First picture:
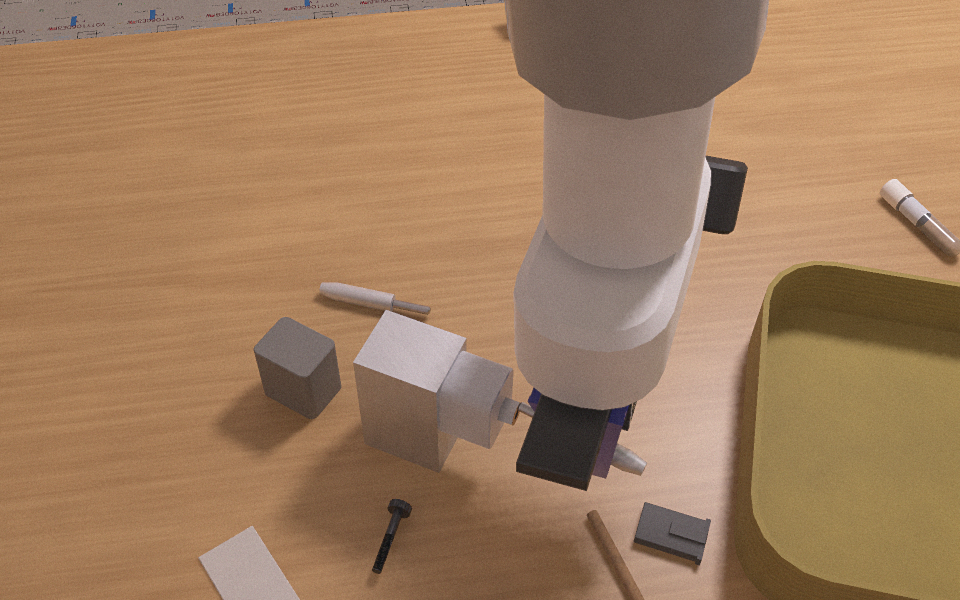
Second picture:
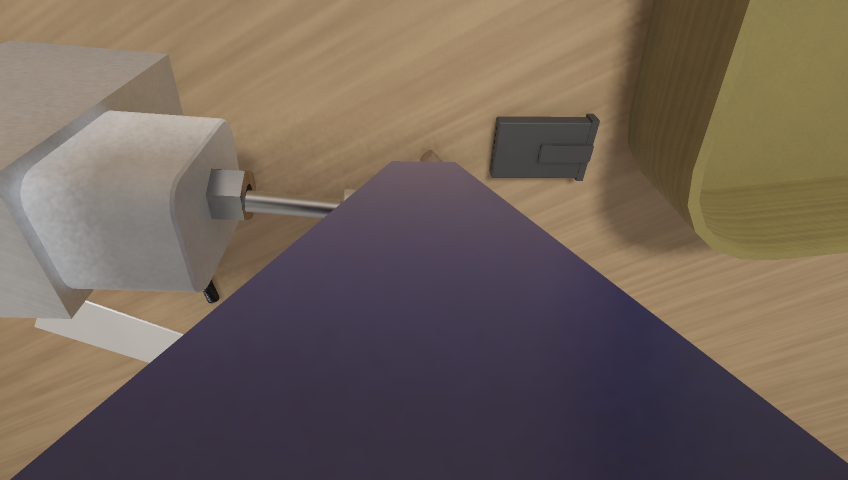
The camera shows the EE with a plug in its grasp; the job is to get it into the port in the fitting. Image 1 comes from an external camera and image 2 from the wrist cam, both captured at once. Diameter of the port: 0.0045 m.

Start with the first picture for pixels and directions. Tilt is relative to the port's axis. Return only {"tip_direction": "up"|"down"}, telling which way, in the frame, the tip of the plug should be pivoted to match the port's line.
{"tip_direction": "down"}
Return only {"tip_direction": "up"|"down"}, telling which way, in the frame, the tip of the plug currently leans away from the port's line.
{"tip_direction": "up"}
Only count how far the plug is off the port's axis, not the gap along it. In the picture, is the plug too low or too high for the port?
It's too high in the picture.
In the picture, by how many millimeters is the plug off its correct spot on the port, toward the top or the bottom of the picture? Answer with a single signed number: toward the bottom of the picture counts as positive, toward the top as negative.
-3 mm
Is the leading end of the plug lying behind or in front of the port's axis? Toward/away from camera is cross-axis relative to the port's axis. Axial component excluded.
in front
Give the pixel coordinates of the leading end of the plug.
[519, 405]
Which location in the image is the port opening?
[516, 414]
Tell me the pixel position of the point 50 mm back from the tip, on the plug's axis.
[636, 465]
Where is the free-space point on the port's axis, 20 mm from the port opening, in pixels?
[564, 431]
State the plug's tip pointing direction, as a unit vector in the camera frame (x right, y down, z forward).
[-0.87, -0.42, 0.25]
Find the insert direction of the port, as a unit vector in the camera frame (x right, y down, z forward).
[-0.92, -0.31, 0.24]
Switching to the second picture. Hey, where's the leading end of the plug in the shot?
[243, 200]
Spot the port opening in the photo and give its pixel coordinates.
[248, 195]
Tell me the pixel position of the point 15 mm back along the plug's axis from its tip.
[326, 209]
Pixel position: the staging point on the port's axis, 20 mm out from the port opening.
[353, 201]
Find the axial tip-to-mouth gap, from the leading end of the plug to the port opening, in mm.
0 mm
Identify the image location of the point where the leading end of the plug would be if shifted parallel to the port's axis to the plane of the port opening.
[241, 200]
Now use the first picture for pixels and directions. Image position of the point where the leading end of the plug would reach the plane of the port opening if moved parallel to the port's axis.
[518, 405]
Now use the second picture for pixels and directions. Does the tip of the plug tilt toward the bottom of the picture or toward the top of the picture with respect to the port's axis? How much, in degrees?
up, 3 deg
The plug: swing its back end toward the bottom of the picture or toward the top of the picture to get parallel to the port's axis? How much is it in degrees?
up, 3 deg
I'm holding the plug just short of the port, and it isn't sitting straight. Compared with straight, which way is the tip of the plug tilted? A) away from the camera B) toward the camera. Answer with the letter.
B
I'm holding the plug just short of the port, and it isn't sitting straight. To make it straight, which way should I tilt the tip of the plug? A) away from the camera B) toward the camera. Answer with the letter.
A
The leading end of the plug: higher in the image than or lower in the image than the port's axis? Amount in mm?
lower, 1 mm
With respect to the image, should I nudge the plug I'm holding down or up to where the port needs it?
up
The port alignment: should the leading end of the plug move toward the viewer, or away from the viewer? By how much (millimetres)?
away, 4 mm
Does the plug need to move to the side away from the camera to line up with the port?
Yes
